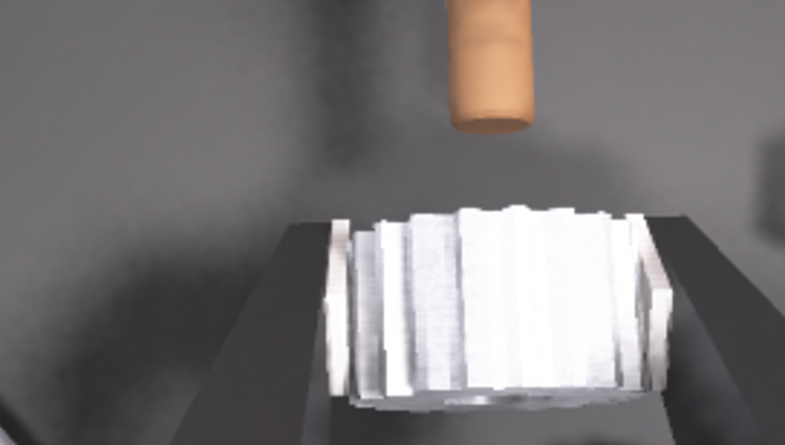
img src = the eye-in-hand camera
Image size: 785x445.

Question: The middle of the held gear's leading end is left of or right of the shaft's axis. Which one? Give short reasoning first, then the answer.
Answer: Leading end at [490, 239], shaft at [492, 126]
Gap along the axis ≈ 15.5 mm
Pushed straight on, it lands at [485, 101]
Its miss has a component of 6.6 px left
Scale that way ≈ 8.73 px/mm
Offset = 6.6 / 8.73 = 0.8 mm
Final answer: left
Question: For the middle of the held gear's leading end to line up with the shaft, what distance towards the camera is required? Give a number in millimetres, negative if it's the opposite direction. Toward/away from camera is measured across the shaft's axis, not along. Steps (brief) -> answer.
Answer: Leading end at [490, 239], shaft at [492, 126]
Gap along the axis ≈ 15.5 mm
Pushed straight on, it lands at [485, 101]
Its miss has a component of 25.2 px towards the camera
Scale that way ≈ 2.14 px/mm
Offset = 25.2 / 2.14 = 11.8 mm
Final answer: -11.8
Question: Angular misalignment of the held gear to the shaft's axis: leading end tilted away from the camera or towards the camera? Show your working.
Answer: If it were straight, the held gear would be seen about 81° from end-on
It's seen about 78° from end-on
Its back end leans 81 - 78 = 3° towards the camera, so its leading end points away from the camera
Final answer: away
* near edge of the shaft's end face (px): [492, 117]
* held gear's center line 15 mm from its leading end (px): [497, 380]
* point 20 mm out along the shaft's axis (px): [498, 293]
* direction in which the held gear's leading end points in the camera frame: [-0.03, -0.96, 0.27]
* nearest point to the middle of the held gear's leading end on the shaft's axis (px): [497, 254]
